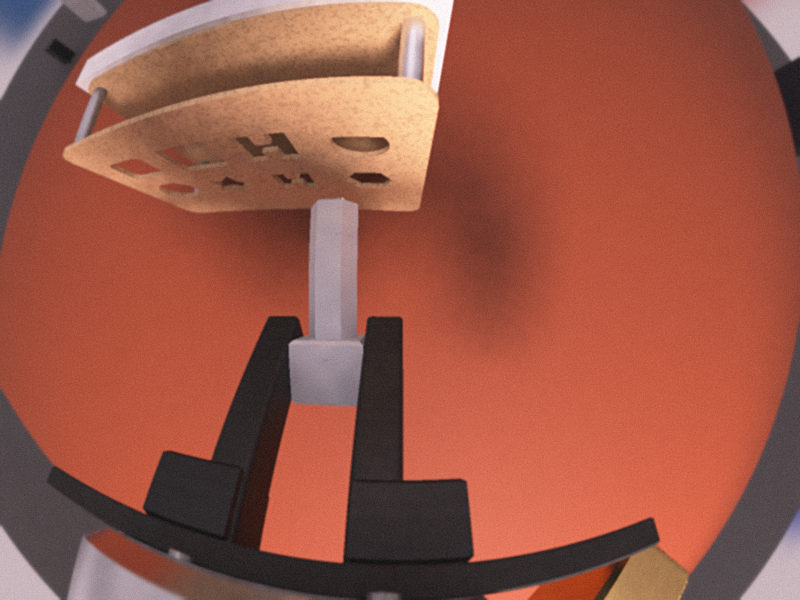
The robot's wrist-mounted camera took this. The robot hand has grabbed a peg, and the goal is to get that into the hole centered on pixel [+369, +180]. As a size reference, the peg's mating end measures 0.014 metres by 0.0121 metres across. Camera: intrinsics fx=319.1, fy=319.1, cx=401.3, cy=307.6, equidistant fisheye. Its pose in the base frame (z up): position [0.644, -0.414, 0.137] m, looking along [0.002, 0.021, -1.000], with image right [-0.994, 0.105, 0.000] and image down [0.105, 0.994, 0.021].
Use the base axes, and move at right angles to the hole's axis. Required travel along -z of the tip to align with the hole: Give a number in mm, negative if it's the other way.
4
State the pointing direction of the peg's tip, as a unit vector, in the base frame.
[-0.11, -0.99, 0.00]
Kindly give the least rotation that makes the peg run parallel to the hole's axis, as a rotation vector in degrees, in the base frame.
[0, 0, -3]
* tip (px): (334, 204)
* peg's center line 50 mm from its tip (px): (334, 377)
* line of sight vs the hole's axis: 69°
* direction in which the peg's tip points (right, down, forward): [0.00, -1.00, -0.02]
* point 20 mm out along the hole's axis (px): (364, 243)
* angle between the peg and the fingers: 53°
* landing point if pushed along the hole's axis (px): (337, 175)
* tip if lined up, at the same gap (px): (367, 209)
